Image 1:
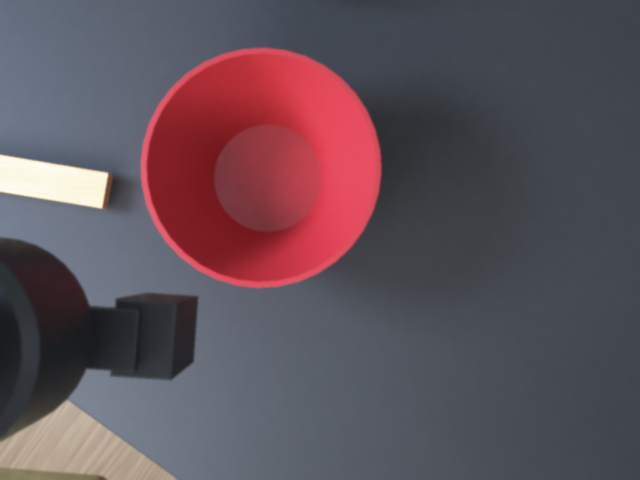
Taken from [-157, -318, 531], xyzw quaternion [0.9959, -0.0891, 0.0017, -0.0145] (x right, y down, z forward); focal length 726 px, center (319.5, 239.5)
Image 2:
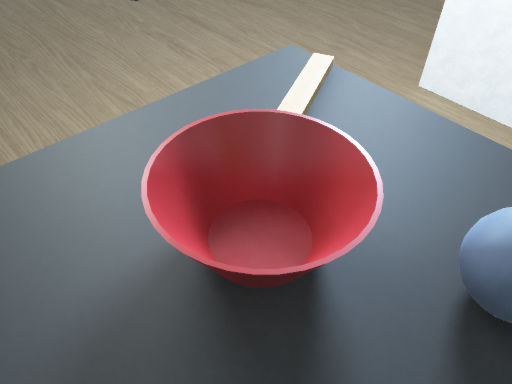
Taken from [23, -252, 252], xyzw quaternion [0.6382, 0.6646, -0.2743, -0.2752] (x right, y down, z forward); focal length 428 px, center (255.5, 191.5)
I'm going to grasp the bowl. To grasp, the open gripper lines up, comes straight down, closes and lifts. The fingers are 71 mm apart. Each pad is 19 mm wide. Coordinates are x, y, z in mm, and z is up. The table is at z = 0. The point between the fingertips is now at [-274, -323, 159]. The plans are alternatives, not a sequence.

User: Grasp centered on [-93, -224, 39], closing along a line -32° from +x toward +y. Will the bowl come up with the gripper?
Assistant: No

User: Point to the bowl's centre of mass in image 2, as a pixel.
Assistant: [261, 213]

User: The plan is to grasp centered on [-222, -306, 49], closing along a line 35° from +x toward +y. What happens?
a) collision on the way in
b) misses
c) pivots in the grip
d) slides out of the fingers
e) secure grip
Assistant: c
